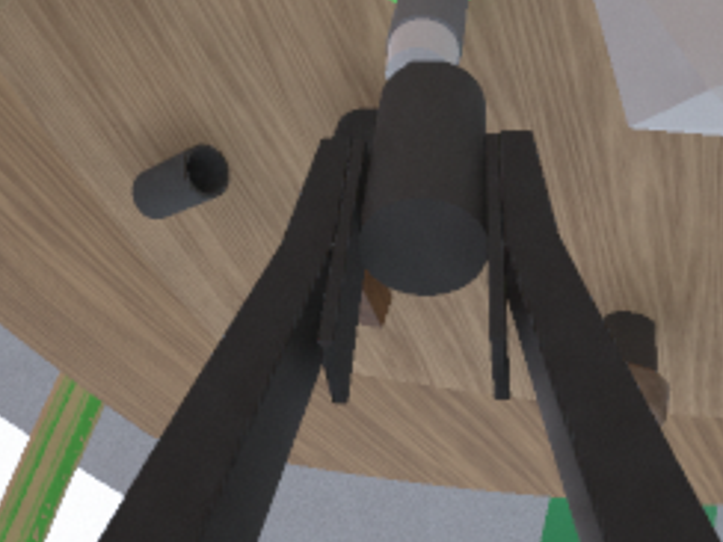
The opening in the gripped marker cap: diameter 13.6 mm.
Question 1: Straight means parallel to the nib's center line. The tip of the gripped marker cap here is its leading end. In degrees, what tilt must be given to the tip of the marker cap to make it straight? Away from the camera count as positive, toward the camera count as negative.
-1.9°
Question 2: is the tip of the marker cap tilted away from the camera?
yes
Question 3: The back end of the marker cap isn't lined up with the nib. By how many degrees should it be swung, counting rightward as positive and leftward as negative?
-2.6°
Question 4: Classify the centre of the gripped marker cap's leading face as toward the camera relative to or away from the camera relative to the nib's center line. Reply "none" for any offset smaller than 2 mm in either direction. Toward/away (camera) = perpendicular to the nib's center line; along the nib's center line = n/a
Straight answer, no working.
none
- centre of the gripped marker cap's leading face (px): [432, 104]
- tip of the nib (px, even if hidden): [415, 94]
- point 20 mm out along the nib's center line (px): [400, 172]
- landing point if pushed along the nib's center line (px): [434, 94]
